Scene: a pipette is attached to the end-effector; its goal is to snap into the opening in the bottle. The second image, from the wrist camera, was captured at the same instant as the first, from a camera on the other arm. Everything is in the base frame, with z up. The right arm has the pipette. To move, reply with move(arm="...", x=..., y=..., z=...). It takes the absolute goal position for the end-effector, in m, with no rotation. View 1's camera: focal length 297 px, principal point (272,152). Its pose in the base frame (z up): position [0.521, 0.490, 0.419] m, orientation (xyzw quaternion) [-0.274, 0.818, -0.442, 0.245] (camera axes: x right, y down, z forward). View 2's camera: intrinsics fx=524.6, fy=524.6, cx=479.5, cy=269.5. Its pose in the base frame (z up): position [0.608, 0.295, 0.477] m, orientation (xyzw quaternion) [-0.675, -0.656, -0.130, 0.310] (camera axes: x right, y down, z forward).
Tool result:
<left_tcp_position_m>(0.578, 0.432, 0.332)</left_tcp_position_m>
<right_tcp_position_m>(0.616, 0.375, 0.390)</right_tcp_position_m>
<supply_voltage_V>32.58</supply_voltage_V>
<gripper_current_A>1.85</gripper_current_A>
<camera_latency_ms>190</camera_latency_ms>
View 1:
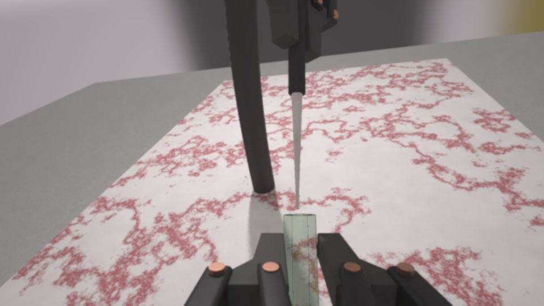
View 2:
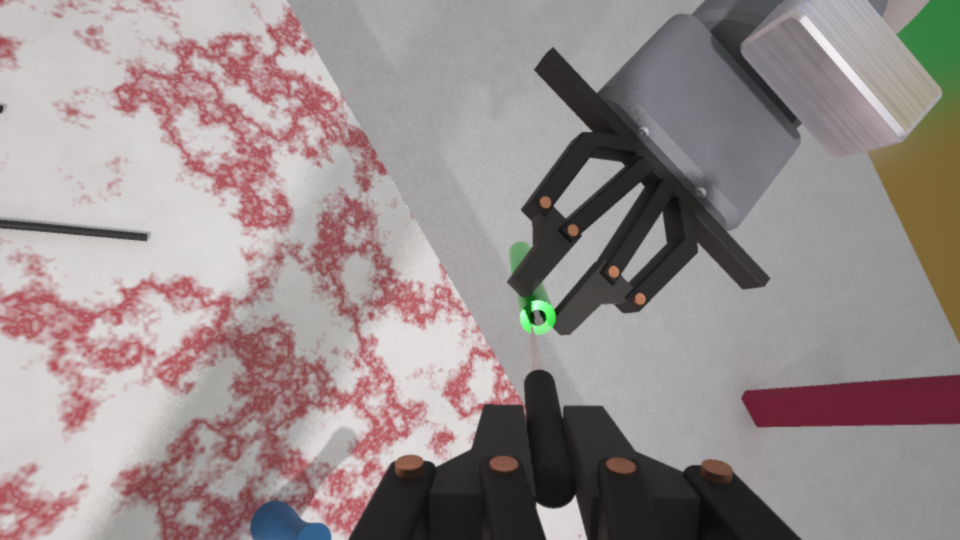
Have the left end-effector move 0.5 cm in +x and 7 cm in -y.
move(arm="left", x=0.583, y=0.362, z=0.332)
